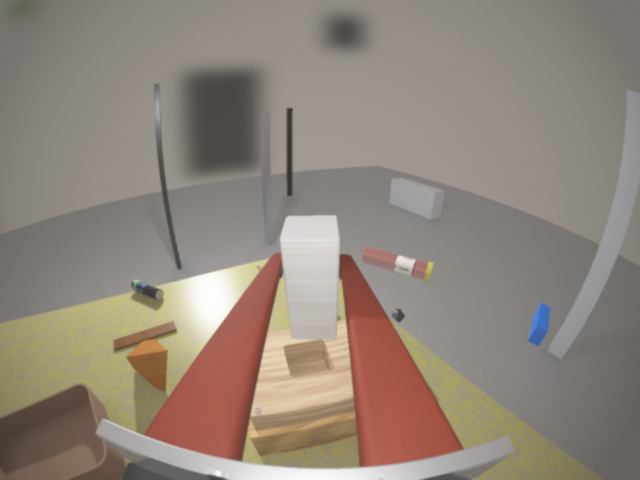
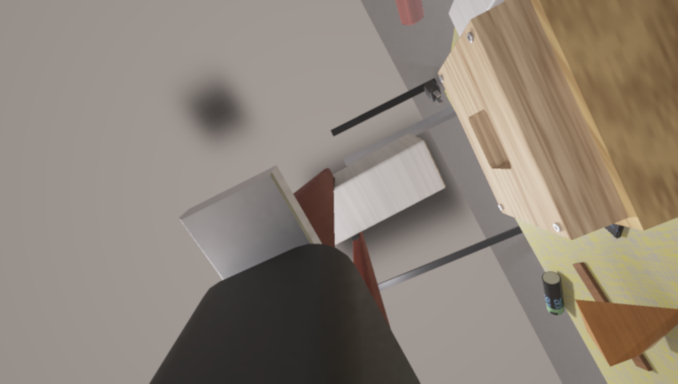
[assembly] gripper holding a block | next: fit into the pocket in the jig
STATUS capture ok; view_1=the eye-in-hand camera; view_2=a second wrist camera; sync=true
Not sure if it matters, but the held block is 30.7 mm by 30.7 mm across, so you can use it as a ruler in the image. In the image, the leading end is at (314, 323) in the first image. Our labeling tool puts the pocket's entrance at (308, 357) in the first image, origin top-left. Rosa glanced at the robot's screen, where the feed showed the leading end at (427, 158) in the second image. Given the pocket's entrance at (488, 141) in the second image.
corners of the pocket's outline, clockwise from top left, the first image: (282, 345), (322, 338), (335, 369), (290, 378)
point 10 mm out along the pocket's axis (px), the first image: (308, 349)
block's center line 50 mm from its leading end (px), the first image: (312, 266)
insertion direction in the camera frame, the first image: [-0.02, 0.91, 0.42]
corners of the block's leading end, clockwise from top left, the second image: (410, 133), (424, 140), (445, 186), (429, 173)
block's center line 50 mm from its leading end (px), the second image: (351, 198)
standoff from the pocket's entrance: 33.9 mm
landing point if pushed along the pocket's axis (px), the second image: (482, 132)
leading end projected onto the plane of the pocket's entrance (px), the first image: (313, 353)

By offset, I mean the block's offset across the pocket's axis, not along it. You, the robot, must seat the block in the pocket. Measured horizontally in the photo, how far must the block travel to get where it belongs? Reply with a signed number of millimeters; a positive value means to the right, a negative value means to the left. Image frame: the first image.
-4.6 mm

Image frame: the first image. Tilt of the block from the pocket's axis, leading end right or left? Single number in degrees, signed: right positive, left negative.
2

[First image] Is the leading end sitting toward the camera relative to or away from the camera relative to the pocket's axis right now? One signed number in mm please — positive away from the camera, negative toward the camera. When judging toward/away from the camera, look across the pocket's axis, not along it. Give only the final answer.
3.9

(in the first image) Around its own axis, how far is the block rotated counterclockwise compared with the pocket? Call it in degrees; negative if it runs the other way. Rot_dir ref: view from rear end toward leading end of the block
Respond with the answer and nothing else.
-16

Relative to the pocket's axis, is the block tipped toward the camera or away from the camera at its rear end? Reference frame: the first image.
toward

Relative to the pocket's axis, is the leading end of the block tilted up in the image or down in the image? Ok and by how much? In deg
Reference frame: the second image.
up, 3°
